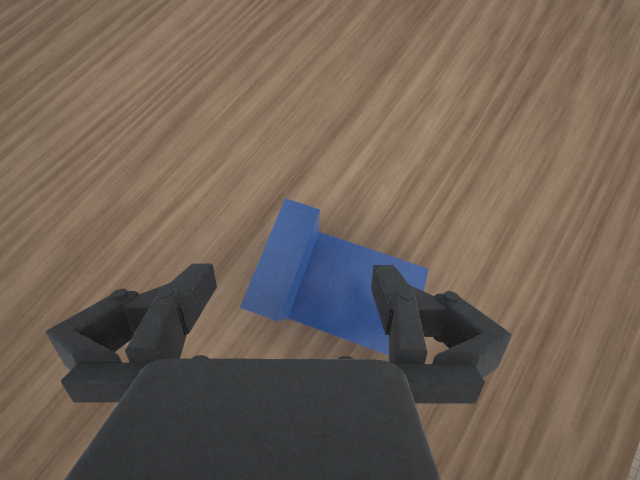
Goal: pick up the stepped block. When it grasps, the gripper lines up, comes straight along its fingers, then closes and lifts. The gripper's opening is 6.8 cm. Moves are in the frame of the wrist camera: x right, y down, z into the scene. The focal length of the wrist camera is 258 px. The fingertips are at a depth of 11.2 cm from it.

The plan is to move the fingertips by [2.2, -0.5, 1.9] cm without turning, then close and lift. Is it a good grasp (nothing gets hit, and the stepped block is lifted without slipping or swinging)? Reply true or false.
false

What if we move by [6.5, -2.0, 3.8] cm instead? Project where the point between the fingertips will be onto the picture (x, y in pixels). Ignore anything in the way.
[412, 232]

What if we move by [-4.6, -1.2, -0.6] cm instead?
[181, 248]

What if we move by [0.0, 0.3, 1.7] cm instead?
[297, 278]

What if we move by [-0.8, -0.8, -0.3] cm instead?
[274, 257]
